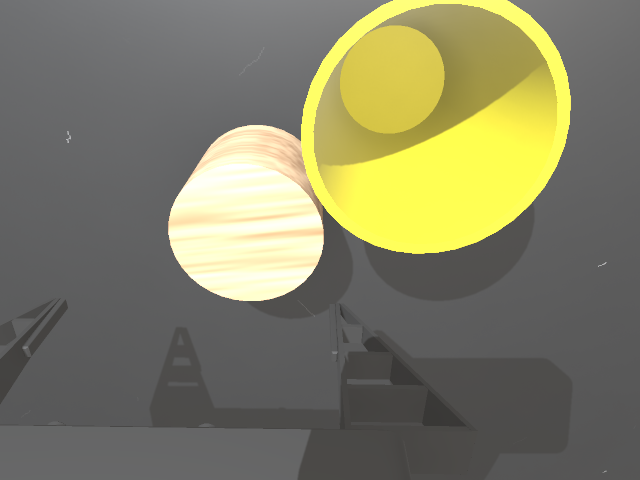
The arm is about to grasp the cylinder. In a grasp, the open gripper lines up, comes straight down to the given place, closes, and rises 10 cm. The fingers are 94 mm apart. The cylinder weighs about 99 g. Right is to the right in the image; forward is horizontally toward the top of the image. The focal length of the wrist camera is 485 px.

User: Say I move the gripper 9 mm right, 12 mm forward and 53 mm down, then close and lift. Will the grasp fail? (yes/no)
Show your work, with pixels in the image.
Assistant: Open fingertips: [136, 210] and [347, 215]
Their height above the table: 30 mm
Way in: clear.
The fingers overlap it by 25 mm from their tips.
Width at the pads: 61 mm
Once gripped, the pads press on it head-on.
Weight: about 99 g
Center of mass: [254, 209], 1 mm horizontally from the middle of where it's gripped
The pads can hold that.
Answer: no

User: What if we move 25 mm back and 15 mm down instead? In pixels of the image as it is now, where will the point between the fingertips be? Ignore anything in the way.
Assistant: [213, 334]

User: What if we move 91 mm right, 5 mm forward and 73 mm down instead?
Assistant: [415, 207]
